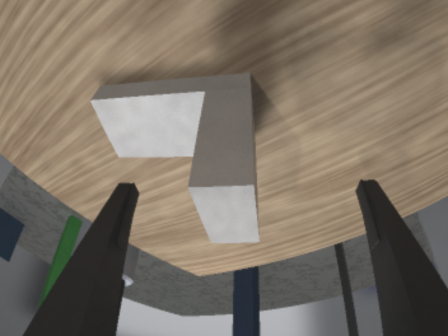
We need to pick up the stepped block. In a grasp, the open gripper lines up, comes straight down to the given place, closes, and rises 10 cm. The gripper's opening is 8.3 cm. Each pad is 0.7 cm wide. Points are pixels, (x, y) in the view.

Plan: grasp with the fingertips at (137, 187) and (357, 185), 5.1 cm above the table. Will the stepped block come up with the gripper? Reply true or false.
true
